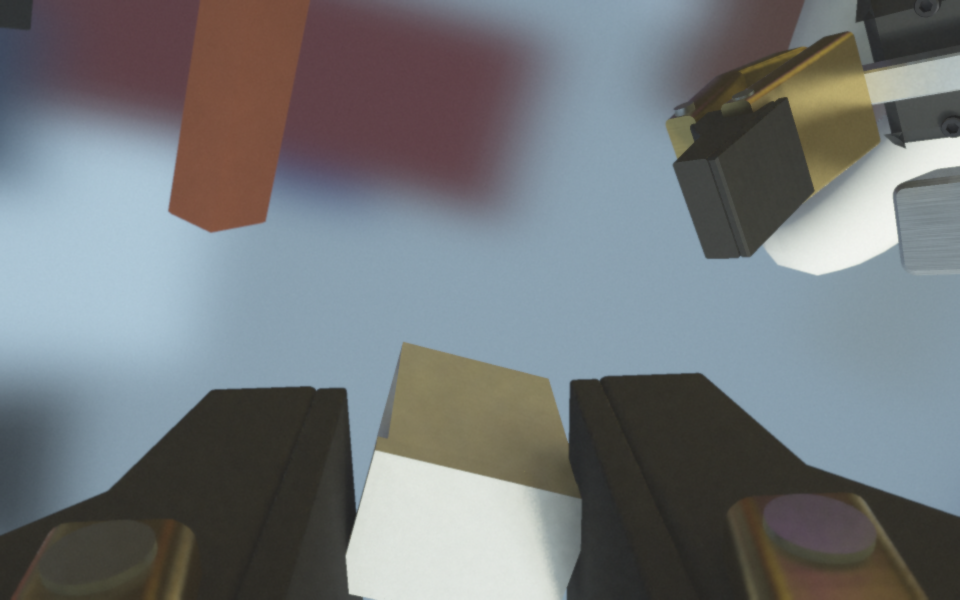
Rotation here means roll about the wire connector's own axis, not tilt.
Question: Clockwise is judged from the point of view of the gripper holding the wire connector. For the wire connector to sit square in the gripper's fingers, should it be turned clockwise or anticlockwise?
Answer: anticlockwise
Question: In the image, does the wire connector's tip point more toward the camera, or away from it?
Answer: away
